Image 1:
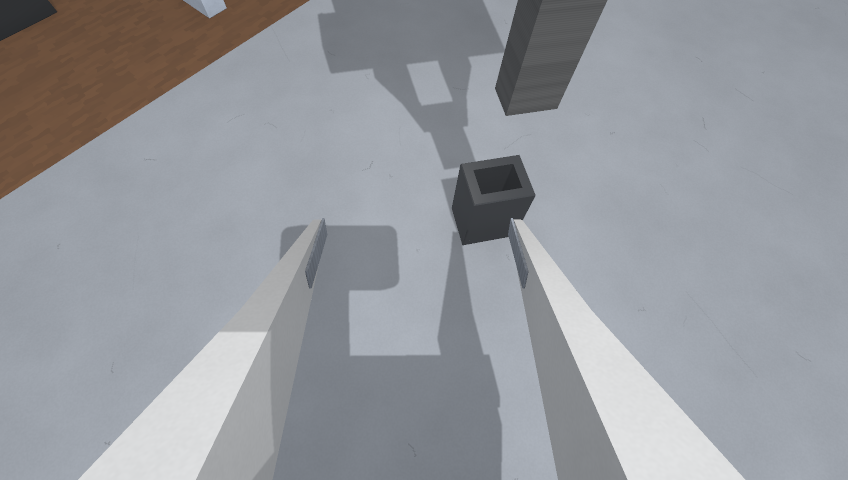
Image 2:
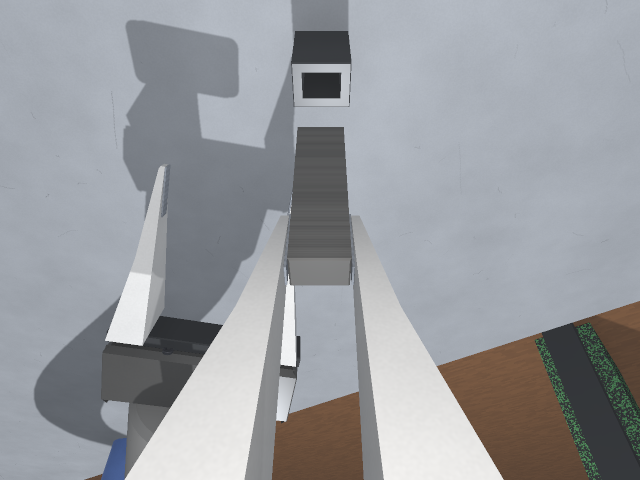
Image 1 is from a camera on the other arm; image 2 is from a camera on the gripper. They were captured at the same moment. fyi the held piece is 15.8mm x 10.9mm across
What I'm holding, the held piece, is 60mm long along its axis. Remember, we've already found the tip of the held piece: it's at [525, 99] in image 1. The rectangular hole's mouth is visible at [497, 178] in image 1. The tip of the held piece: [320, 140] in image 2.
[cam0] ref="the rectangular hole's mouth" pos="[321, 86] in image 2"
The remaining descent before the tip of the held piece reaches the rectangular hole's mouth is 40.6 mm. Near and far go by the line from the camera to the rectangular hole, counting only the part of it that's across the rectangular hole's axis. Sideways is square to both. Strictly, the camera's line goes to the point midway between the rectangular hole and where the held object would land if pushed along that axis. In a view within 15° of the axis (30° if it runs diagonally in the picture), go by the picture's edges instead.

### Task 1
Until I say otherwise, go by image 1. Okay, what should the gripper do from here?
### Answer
It's lined up and straight, so guide it straight in.
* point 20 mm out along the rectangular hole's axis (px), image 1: [509, 144]
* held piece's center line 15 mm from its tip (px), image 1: [540, 57]
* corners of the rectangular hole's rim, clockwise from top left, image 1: [473, 170], [513, 163], [522, 187], [481, 194]
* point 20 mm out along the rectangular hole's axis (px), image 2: [321, 110]
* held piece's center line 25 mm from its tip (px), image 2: [320, 185]
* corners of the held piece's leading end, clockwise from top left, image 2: [299, 127], [342, 127], [341, 151], [300, 151]
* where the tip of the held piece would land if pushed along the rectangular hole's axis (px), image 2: [321, 86]
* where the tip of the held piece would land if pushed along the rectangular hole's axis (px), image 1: [497, 178]
